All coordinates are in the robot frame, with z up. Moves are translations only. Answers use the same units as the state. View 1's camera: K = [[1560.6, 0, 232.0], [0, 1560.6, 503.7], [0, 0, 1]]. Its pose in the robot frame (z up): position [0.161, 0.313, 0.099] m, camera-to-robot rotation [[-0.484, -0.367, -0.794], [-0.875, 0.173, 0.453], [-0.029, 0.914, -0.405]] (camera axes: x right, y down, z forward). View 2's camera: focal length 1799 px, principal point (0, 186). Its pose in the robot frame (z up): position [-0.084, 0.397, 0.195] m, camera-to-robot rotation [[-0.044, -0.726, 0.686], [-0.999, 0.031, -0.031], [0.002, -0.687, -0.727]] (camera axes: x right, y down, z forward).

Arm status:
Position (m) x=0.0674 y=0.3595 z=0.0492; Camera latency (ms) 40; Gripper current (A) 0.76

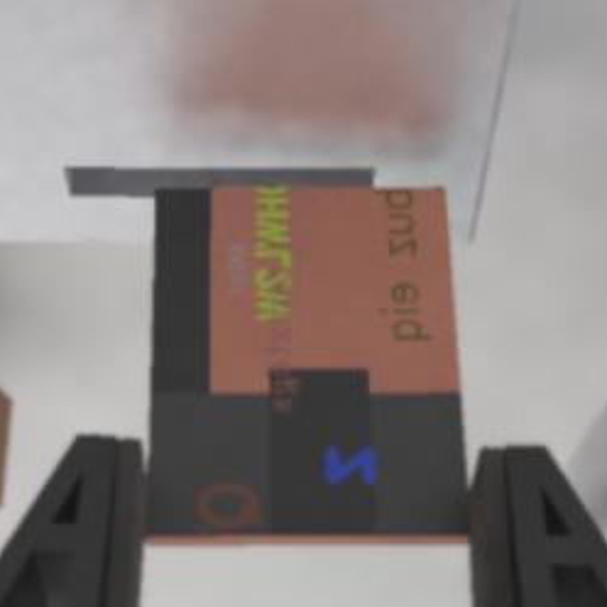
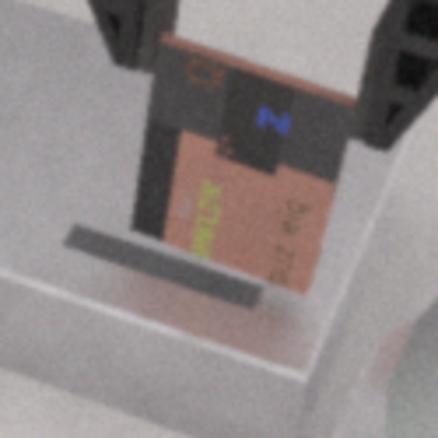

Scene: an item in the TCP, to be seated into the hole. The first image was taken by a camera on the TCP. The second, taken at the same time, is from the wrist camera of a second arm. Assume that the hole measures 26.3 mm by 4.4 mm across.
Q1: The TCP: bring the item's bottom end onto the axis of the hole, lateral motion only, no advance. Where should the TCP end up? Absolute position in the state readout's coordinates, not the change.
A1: x=0.0687 y=0.3665 z=0.0492
